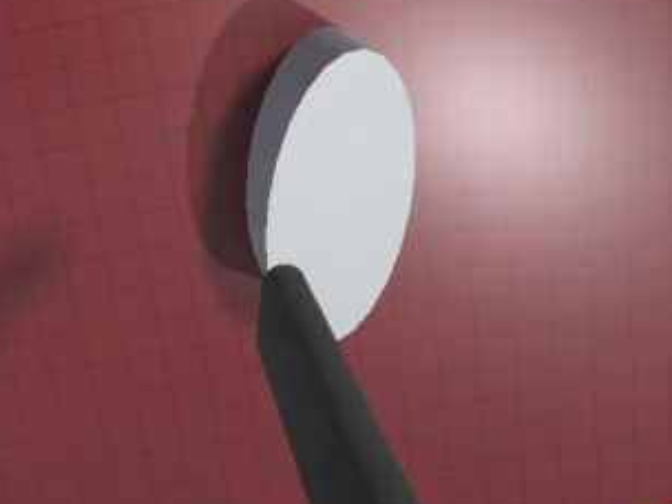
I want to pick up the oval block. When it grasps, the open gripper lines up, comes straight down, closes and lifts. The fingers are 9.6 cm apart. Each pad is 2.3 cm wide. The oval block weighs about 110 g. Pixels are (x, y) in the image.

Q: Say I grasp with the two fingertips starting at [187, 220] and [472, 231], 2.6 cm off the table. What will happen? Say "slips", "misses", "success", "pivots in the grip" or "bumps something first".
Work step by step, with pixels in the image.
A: Way in: clear.
The fingers overlap it by 0.8 cm from their tips.
Width at the pads: 4.4 cm
Once gripped, the pads press on it head-on.
Weight: about 110 g
Center of mass: [324, 183], 1.1 cm horizontally from the middle of where it's gripped
The pads can hold that.
Answer: success
